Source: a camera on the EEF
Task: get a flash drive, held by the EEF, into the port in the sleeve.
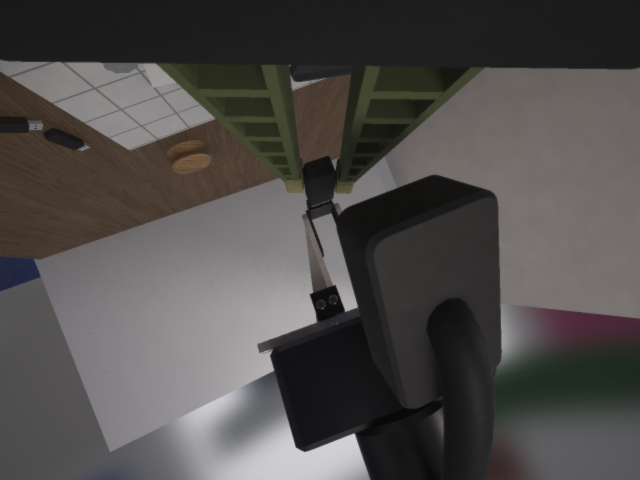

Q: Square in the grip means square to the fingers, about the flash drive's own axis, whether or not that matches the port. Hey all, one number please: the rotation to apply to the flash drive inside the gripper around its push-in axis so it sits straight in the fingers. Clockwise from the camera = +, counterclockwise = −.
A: 20°
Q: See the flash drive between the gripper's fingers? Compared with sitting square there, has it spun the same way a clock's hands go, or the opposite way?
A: It has spun the opposite way to a clock's hands, by 20°.
